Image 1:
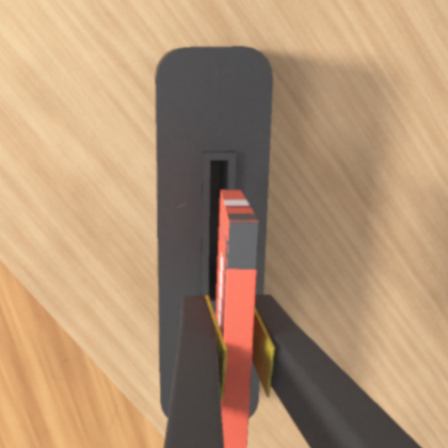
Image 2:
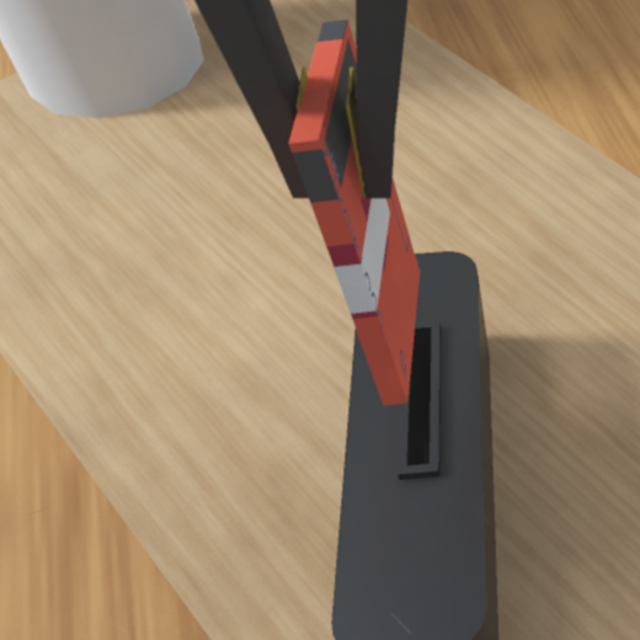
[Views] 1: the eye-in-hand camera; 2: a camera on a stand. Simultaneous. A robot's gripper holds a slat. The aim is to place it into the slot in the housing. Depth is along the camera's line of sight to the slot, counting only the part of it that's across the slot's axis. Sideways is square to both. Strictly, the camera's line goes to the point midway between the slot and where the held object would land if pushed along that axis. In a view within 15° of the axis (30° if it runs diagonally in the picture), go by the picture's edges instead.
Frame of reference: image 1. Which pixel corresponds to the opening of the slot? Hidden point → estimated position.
(218, 232)
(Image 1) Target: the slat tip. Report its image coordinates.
(227, 271)
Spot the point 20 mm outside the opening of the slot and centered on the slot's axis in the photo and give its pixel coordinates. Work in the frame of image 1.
(223, 247)
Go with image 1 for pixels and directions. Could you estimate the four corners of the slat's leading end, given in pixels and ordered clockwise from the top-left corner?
(220, 189), (240, 190), (233, 348), (214, 347)
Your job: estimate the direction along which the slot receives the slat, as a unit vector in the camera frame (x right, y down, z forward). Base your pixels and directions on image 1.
[-0.02, -0.37, 0.93]
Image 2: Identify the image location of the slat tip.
(403, 334)
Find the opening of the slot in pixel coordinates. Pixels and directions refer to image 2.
(419, 392)
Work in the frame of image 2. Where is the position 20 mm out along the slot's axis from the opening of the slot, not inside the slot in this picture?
(409, 348)
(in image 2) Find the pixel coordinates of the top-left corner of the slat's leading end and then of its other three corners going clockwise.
(399, 274), (420, 272), (407, 403), (383, 406)
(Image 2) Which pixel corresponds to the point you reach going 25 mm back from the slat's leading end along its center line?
(380, 262)
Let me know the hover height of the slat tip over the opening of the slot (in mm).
31.3
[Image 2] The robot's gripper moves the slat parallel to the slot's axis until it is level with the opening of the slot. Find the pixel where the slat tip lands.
(419, 405)
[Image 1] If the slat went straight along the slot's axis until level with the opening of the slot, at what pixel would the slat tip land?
(218, 245)
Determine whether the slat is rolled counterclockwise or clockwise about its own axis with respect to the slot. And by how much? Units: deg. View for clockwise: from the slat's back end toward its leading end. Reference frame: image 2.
1° clockwise
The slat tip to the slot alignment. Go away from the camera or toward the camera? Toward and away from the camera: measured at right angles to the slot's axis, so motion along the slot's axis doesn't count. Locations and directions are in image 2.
Away
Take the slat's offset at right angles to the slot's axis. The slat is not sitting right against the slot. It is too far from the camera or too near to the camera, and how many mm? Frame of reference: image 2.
Too near to the camera, by 4.5 mm.
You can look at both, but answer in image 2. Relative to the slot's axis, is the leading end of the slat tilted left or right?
Right
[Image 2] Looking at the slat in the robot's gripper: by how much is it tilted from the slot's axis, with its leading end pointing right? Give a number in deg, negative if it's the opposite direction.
3
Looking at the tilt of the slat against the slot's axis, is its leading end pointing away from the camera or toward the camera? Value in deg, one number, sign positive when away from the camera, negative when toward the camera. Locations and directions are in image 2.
-7
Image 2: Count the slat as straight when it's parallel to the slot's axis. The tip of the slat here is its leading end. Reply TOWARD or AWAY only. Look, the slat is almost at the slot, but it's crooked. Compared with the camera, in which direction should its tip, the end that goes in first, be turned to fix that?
AWAY
